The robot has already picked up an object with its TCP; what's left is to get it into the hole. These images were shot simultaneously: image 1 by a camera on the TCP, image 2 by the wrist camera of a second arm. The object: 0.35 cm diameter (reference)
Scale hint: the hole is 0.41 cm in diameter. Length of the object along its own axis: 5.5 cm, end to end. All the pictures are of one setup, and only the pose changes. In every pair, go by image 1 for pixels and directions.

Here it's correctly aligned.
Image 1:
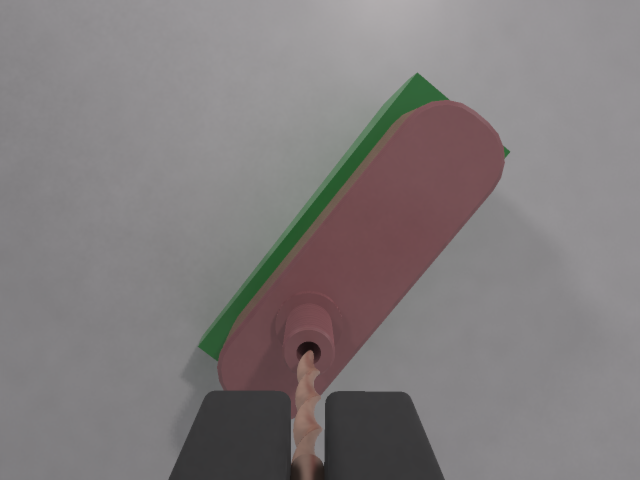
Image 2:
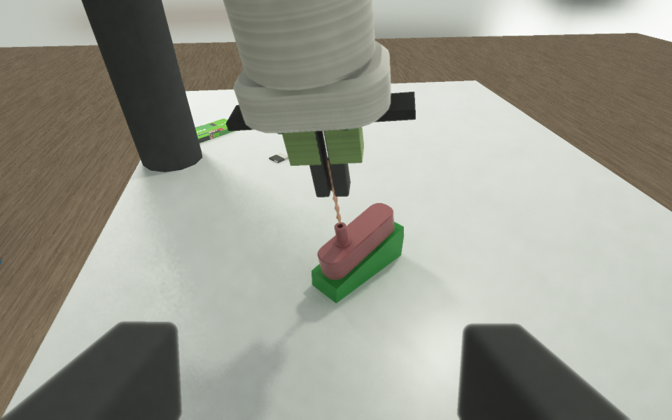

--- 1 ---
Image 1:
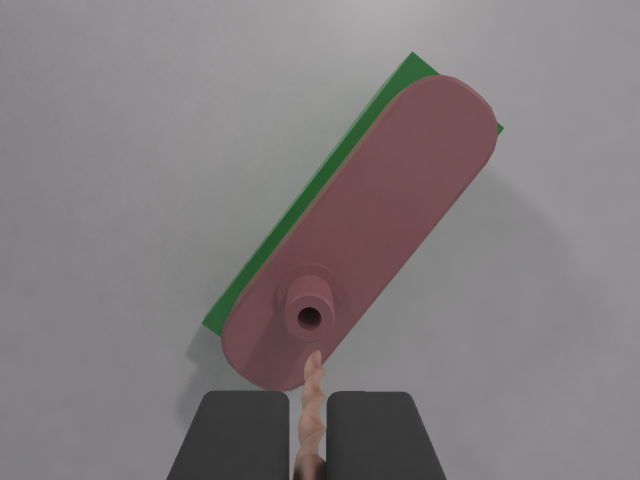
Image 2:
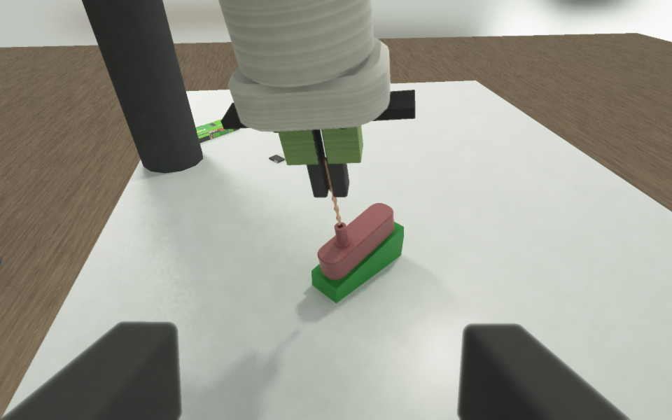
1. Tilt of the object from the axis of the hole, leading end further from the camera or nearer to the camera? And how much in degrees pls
0°
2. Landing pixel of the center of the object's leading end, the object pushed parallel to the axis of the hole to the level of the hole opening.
(315, 345)
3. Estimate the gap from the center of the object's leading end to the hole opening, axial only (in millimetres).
7 mm
